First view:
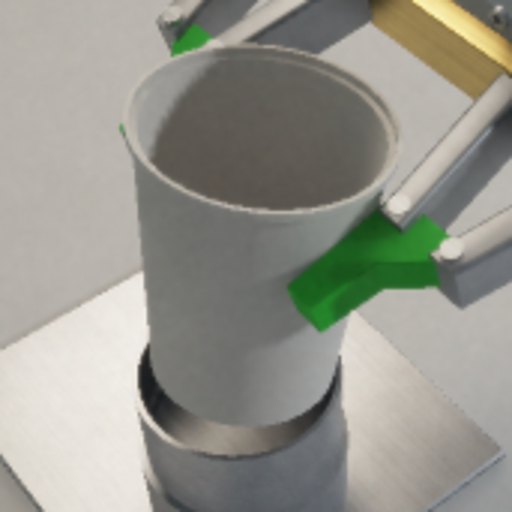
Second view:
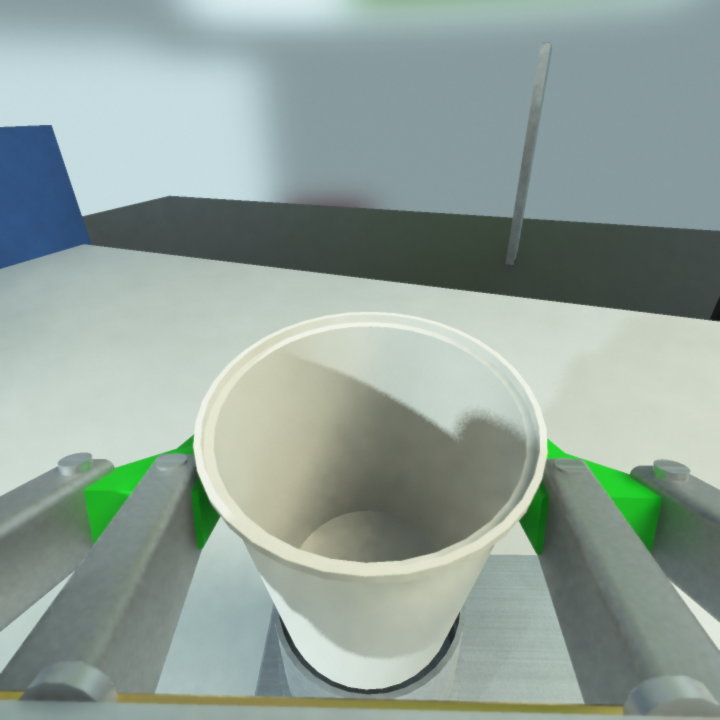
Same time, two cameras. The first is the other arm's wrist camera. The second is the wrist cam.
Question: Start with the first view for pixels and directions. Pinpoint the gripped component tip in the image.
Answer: (243, 355)
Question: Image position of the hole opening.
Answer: (237, 370)
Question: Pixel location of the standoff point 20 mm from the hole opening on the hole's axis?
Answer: (232, 319)
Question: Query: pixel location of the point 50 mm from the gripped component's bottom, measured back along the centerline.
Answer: (258, 192)
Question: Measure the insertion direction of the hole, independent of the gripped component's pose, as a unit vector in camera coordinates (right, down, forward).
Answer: [-0.03, 0.58, 0.82]
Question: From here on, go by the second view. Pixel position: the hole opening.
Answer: (369, 589)
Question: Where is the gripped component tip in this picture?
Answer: (367, 585)
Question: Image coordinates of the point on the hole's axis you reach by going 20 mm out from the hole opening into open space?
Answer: (368, 541)
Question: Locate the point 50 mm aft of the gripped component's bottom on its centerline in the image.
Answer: (368, 469)
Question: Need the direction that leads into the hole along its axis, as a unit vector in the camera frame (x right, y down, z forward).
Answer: [0.02, 0.86, 0.51]
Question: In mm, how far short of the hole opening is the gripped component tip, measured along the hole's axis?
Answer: 5 mm
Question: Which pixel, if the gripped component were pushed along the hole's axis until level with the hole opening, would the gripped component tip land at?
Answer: (368, 596)
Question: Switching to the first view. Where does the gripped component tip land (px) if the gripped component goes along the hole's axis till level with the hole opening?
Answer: (244, 367)
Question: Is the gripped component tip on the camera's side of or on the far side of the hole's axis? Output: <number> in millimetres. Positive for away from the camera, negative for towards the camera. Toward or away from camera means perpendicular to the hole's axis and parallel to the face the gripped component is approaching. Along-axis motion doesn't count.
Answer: 1
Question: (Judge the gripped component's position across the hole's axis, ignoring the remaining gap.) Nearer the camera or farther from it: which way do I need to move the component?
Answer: Nearer the camera.
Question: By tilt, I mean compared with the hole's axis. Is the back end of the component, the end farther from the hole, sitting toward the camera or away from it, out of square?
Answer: Away from it
